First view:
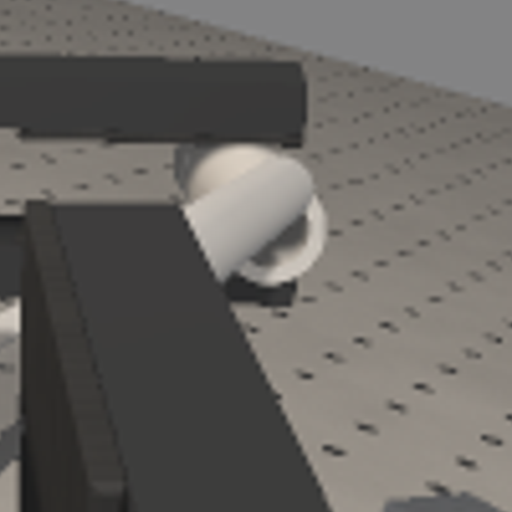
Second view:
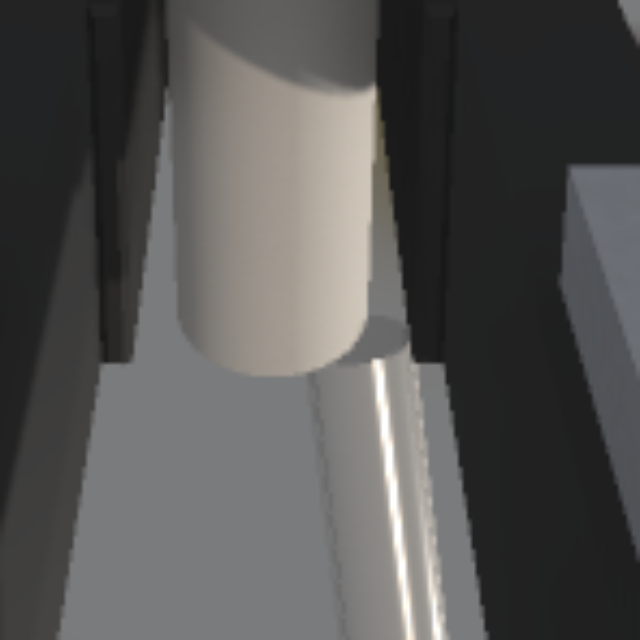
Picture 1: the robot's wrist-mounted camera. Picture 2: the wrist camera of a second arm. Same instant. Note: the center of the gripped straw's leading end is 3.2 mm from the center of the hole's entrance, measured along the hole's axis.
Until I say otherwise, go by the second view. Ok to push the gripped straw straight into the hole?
No. Swing the gripped straw's back end 7° left and 19° farther from the camera, pivoting on its leading end. Shift the gripped straw 6 mm left. Then slide it straight in.
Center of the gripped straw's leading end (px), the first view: (281, 189)
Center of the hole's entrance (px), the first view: (272, 231)
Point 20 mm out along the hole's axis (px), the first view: (304, 273)
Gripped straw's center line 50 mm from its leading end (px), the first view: (213, 237)
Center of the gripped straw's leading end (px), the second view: (357, 338)
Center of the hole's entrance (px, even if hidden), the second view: (272, 306)
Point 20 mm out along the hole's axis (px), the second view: (272, 502)
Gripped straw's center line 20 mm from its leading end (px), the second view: (387, 589)
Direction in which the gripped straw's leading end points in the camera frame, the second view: [-0.12, -0.98, -0.17]
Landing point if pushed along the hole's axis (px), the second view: (358, 305)
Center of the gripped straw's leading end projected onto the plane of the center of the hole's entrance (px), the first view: (276, 183)
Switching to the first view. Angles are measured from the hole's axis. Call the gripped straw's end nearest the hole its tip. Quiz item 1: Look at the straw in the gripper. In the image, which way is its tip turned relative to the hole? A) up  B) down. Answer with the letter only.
B
